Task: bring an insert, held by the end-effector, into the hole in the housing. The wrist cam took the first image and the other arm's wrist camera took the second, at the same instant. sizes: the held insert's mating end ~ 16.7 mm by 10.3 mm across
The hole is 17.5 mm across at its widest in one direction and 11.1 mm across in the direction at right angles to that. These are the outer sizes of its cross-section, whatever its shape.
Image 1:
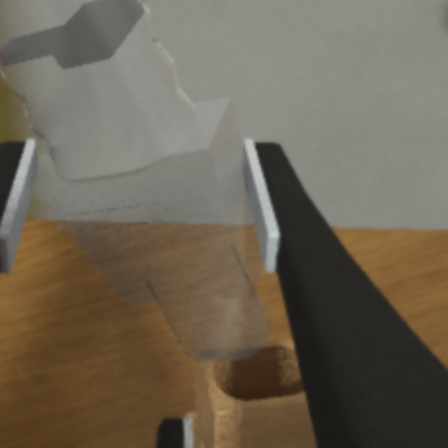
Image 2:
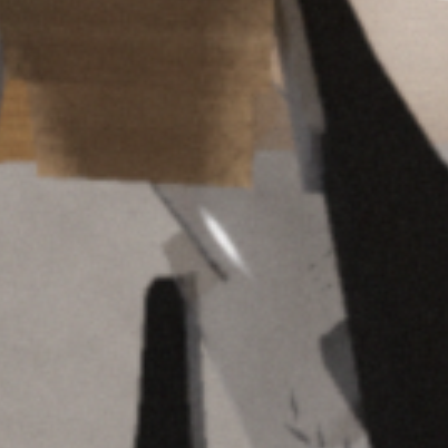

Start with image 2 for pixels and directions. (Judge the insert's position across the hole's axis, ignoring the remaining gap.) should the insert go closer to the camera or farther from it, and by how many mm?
closer to the camera, 2.9 mm
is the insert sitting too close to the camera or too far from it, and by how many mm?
too far from the camera, 2.9 mm
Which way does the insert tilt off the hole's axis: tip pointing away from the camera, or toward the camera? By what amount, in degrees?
2 degrees away
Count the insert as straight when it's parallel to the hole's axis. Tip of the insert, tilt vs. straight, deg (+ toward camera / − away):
-2°
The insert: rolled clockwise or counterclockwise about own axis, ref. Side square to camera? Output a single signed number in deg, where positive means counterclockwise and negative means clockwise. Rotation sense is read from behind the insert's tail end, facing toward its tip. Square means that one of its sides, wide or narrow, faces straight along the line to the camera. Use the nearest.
1
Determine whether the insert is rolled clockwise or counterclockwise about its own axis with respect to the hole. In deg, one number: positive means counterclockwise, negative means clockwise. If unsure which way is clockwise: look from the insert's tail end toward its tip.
-30
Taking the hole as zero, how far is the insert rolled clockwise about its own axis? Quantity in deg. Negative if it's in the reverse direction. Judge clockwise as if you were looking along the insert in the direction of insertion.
30
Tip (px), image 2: (213, 131)
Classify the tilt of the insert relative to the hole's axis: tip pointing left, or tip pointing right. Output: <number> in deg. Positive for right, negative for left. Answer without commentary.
-24
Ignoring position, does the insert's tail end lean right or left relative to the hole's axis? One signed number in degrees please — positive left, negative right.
-24
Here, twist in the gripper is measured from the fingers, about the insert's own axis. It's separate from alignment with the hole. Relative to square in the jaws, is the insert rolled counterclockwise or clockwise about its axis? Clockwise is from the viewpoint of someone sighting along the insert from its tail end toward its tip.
Clockwise
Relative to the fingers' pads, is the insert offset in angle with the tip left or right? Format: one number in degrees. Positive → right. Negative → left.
-25
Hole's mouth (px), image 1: (263, 372)
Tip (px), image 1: (226, 336)
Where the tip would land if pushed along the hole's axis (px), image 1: (225, 360)
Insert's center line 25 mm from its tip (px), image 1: (169, 225)
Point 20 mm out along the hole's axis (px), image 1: (269, 272)
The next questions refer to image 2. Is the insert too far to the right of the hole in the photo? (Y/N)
Y
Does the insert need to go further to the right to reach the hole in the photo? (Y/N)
N
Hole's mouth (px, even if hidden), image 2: (152, 124)
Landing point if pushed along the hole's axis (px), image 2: (213, 98)
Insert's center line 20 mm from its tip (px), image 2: (288, 240)
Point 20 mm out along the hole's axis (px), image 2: (158, 247)
